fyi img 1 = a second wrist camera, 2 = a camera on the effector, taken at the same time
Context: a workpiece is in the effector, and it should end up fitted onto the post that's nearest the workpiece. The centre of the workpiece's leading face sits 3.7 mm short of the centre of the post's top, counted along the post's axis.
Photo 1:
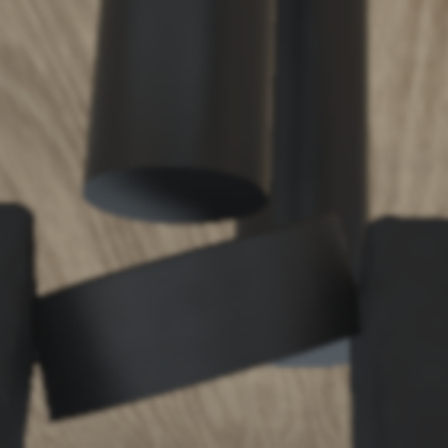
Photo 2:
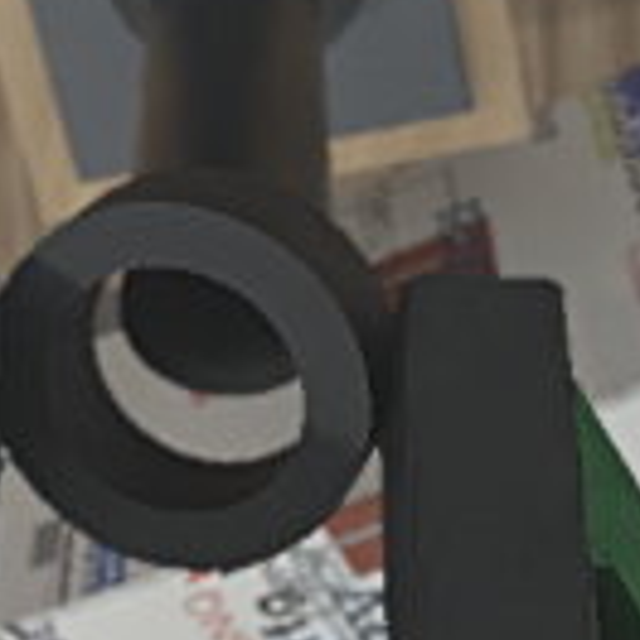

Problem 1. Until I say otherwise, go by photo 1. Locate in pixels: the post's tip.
(175, 197)
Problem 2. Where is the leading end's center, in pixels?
(183, 256)
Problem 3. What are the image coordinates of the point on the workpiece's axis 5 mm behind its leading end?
(202, 338)
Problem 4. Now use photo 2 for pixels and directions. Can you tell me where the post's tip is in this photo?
(229, 310)
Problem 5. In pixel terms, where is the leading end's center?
(214, 345)
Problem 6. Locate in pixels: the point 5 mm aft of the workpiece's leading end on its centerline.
(185, 377)
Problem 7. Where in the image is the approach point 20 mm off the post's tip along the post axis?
(225, 542)
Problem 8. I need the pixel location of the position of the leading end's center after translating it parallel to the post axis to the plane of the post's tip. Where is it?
(215, 307)
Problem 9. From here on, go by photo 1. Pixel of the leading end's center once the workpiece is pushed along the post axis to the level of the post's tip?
(187, 198)
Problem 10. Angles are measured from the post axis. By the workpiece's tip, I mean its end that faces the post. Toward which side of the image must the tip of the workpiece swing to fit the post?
Right
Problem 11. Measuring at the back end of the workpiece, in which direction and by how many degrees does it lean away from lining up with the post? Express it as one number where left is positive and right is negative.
-17°
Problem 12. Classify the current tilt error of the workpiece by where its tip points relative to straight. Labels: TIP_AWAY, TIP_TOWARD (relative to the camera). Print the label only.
TIP_TOWARD
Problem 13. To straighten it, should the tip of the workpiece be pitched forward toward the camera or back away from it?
The tip should be pitched back away from the camera.
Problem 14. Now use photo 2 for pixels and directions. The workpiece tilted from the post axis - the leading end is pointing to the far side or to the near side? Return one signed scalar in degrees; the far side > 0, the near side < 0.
14
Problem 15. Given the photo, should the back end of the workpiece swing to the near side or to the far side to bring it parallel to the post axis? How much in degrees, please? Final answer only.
14 degrees to the far side
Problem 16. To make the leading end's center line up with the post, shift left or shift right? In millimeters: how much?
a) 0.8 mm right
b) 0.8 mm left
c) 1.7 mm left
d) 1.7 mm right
a
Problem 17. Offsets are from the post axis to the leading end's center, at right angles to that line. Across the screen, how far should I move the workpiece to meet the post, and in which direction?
0.8 mm to the right
